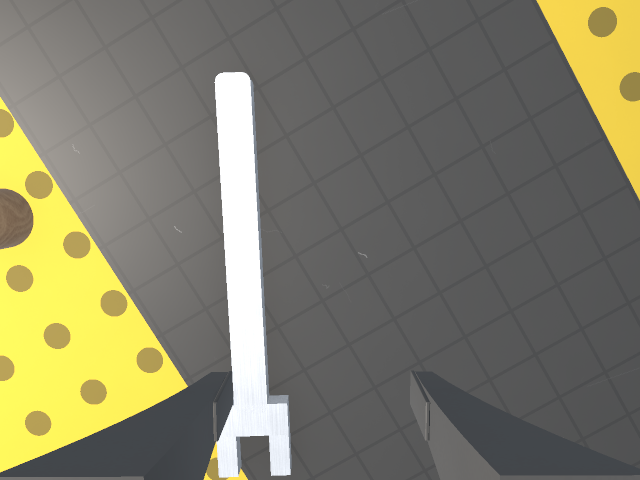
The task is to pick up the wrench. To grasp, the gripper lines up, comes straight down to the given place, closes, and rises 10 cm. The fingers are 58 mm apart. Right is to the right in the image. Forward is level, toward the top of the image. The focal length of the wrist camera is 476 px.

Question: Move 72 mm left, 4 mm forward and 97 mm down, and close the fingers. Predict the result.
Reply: A finger hits the wrench on the way in.

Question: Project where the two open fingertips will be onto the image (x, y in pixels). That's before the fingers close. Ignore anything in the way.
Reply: [130, 303] and [240, 303]

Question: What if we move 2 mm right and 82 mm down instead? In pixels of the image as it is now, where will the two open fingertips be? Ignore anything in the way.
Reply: [267, 318] and [383, 318]

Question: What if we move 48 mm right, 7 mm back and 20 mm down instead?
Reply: [372, 382] and [529, 382]

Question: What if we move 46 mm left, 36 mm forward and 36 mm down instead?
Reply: [132, 261] and [279, 260]

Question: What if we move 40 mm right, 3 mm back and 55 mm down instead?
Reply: [346, 341] and [477, 341]

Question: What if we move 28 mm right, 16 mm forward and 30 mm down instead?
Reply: [318, 316] and [468, 315]

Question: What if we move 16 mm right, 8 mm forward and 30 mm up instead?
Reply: [273, 406] and [495, 406]

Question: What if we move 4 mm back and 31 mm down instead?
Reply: [247, 363] and [395, 363]
